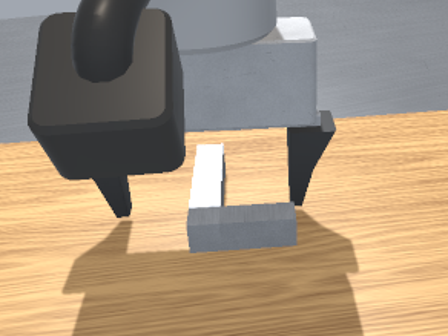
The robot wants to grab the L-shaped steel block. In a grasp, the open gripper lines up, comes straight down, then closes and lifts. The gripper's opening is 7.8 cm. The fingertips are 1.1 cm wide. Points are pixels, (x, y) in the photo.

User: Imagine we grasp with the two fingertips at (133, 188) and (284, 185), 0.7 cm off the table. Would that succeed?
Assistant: Yes
